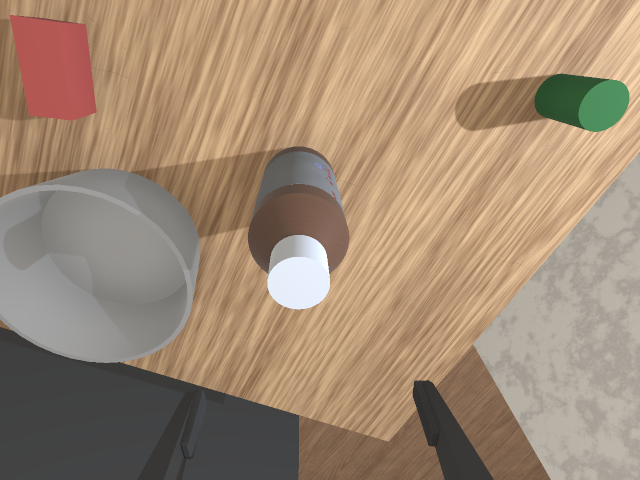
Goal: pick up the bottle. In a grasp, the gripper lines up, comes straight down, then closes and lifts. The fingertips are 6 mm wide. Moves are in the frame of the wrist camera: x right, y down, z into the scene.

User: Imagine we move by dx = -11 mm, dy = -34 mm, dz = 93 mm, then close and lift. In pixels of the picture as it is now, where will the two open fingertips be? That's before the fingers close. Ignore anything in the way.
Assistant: (238, 255) and (347, 252)

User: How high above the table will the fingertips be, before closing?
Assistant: 111 mm

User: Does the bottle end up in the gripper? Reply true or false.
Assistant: true
